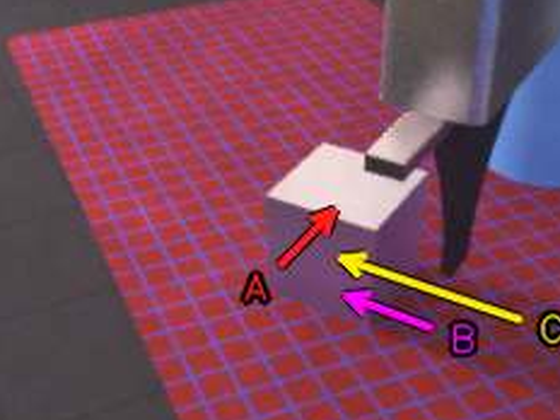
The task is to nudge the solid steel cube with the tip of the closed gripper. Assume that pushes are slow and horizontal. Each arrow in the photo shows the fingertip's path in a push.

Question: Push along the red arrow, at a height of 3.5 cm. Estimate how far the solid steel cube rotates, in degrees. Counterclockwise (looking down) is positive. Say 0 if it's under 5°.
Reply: 0
